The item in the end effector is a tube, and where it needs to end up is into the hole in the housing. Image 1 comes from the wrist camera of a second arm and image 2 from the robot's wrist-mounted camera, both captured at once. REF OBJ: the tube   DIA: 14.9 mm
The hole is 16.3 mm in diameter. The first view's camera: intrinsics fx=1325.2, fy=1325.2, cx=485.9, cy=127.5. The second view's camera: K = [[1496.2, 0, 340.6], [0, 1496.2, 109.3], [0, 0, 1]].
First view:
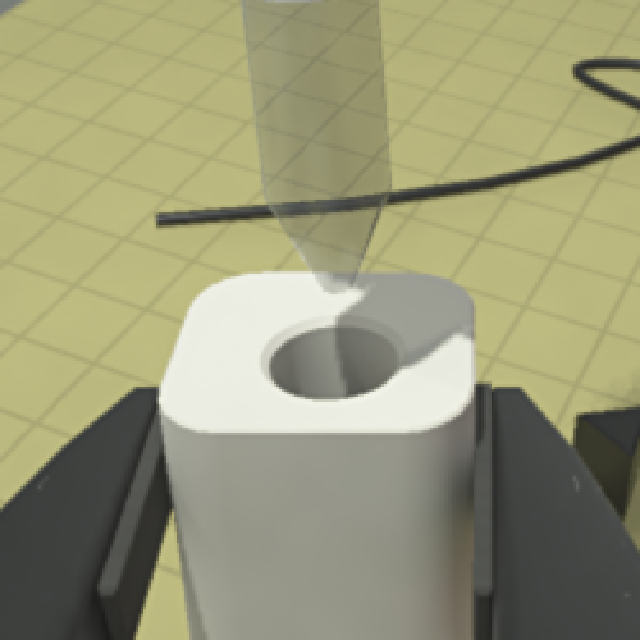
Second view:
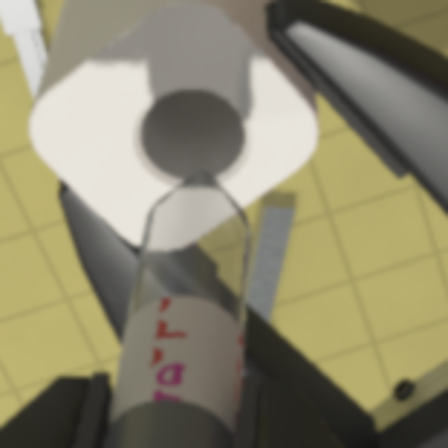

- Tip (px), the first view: (337, 285)
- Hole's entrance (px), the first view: (333, 355)
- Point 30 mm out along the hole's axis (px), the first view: (320, 139)
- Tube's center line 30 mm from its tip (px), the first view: (315, 53)
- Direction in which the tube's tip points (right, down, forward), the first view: [0.03, 0.91, 0.42]
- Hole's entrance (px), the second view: (192, 139)
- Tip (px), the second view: (203, 181)
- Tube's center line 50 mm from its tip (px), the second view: (176, 404)
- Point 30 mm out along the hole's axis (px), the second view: (183, 246)
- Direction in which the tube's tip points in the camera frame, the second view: [-0.01, -0.48, 0.87]
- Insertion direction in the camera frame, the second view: [-0.05, -0.47, 0.88]
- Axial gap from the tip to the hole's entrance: 11 mm
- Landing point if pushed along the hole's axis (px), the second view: (206, 143)
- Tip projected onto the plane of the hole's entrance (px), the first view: (341, 364)
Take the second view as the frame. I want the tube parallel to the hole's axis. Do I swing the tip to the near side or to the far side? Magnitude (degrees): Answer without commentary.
Far side, 1°
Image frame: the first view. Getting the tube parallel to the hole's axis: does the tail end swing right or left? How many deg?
Right, 2°
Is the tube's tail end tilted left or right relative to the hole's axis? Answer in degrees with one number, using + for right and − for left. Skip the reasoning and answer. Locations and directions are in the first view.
-2
